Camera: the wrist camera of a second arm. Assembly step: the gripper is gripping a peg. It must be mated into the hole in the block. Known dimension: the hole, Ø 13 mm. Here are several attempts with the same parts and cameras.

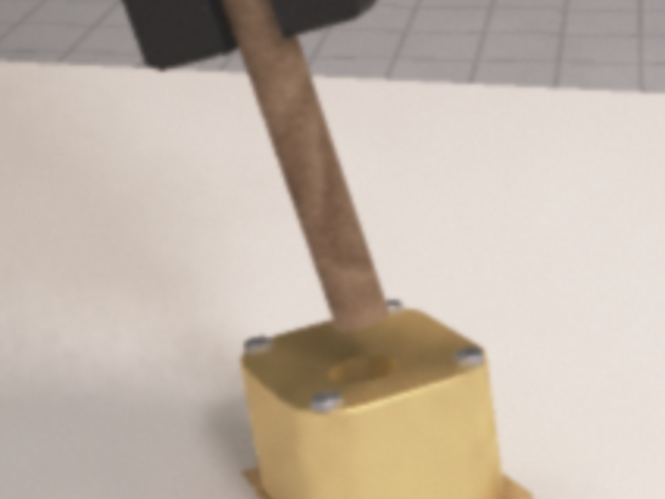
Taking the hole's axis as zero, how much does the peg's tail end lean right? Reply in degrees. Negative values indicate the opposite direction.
-9
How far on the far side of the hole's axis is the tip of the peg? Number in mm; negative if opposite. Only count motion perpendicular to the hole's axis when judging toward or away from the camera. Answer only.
-1
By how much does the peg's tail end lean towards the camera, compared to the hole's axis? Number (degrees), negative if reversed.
-3
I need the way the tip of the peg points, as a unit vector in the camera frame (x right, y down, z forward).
[0.26, 0.92, 0.28]
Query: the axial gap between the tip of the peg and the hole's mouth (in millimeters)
10

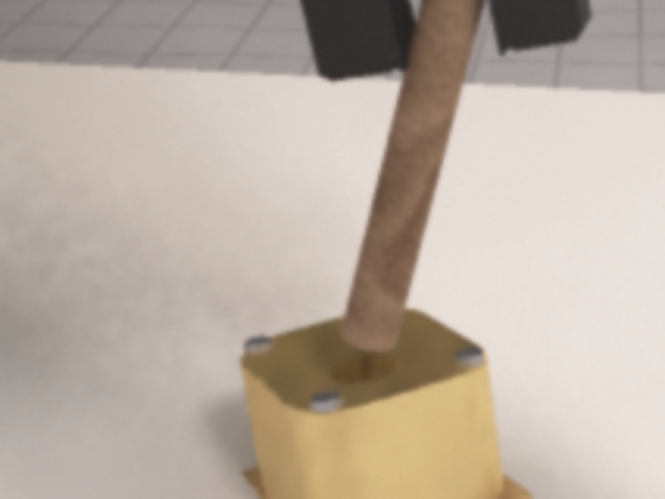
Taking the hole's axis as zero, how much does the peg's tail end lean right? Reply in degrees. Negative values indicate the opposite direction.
20
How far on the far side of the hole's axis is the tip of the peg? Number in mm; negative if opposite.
-5
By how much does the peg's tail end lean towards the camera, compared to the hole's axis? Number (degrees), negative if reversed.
7
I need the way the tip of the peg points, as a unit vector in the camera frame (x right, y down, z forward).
[-0.28, 0.90, 0.33]
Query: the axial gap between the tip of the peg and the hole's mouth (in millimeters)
8

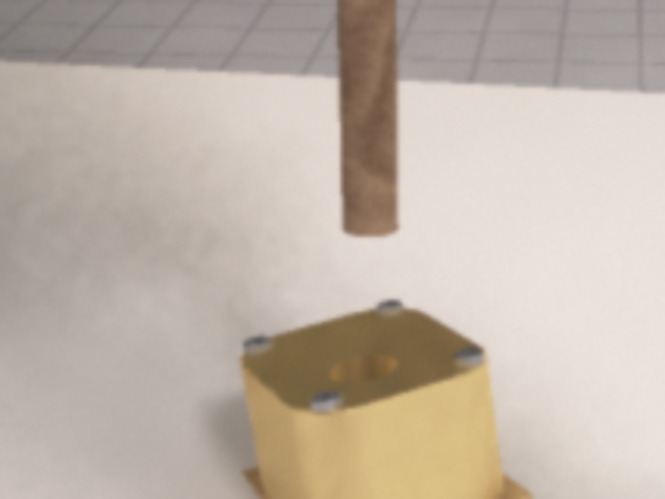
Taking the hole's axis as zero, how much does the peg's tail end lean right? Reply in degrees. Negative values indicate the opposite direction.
7
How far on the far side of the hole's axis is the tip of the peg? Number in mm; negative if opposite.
2
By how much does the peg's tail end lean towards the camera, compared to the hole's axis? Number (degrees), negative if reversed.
2
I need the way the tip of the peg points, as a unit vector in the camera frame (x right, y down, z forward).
[-0.04, 0.95, 0.31]
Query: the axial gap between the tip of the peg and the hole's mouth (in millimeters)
27
